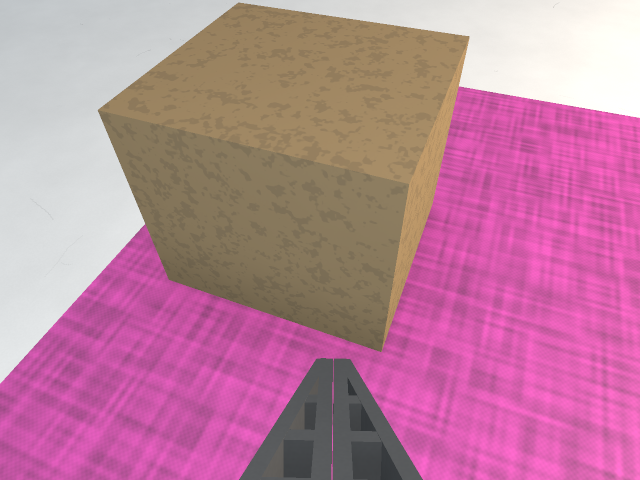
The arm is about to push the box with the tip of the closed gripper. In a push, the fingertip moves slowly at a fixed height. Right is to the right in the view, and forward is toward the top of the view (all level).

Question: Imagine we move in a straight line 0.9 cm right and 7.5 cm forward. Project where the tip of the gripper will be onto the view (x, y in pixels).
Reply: (354, 197)

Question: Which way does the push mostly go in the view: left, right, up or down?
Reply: up

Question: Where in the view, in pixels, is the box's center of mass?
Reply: (306, 168)

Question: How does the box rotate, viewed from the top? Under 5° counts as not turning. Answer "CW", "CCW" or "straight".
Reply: CCW

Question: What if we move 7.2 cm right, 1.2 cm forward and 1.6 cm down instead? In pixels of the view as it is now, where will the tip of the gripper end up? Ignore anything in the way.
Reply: (565, 371)

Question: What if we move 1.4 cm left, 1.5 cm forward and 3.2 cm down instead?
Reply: (289, 387)

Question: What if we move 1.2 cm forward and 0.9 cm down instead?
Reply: (332, 362)

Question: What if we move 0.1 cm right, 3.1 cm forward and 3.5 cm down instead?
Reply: (334, 348)

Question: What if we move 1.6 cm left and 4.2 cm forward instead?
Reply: (281, 265)
